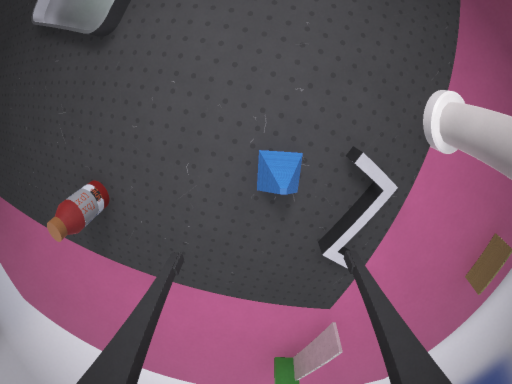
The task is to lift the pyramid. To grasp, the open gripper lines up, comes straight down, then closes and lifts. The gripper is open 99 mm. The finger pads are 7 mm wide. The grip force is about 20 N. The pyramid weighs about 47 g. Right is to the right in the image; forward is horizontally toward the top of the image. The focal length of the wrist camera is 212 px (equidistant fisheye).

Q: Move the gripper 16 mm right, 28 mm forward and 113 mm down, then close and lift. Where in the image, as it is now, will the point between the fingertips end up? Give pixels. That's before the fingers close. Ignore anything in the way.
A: [279, 156]

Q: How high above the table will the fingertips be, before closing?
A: 33 mm

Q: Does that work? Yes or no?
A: No

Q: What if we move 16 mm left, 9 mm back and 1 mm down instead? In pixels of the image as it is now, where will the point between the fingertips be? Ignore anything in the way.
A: [238, 266]

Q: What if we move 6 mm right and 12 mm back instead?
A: [273, 271]
